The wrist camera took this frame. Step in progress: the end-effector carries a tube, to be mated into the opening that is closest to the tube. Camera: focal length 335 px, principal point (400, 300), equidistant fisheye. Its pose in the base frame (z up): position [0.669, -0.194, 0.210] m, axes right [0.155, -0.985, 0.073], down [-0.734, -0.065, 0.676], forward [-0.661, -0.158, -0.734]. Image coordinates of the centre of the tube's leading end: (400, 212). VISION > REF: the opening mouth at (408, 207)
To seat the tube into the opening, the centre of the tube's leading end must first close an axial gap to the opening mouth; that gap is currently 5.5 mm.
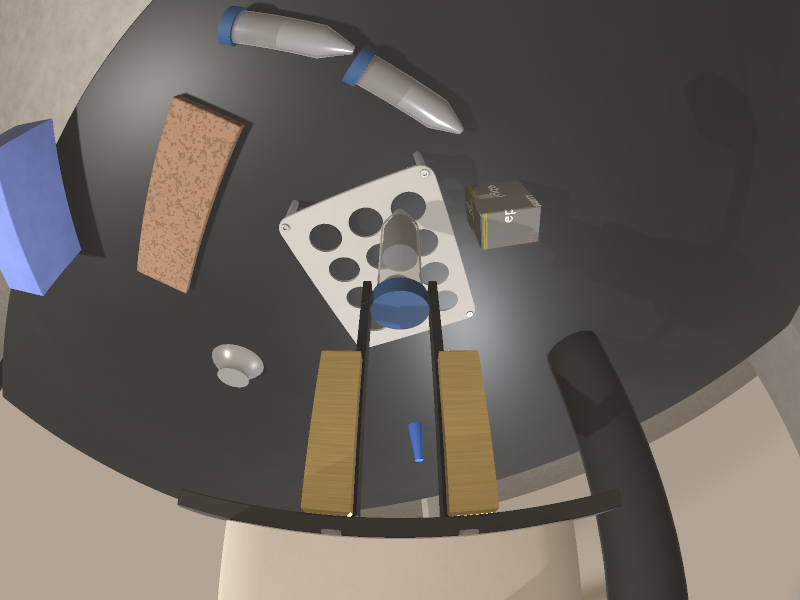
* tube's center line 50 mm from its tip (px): (400, 270)
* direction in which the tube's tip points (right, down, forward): [0.00, -0.73, 0.68]
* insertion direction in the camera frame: [-0.07, -0.68, 0.73]
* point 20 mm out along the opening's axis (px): (411, 224)
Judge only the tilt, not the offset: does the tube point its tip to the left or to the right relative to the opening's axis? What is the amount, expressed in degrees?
right, 4.9°
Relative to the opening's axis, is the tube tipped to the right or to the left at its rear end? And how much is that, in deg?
left, 4.9°
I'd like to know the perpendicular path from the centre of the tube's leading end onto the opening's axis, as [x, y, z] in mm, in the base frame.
[0.9, -5.3, 0.0]
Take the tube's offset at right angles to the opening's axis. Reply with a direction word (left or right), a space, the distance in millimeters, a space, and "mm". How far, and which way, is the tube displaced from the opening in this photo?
left 5.3 mm
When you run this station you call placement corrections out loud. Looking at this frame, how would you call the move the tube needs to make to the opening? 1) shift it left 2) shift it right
2
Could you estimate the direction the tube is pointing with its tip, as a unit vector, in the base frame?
[0.09, -0.06, -0.99]
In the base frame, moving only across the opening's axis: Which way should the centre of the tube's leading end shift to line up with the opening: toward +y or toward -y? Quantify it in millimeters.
-y, 5.3 mm
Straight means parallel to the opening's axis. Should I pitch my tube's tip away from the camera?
Yes.
